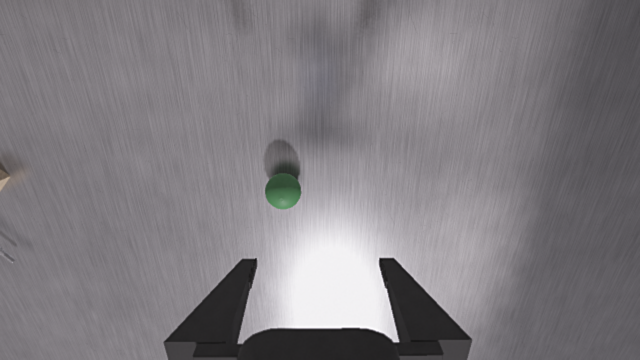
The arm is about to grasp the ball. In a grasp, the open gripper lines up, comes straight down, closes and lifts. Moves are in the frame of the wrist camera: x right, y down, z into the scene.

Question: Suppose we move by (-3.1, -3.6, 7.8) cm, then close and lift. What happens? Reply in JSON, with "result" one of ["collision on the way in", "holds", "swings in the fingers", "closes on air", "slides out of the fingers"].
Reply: {"result": "holds"}
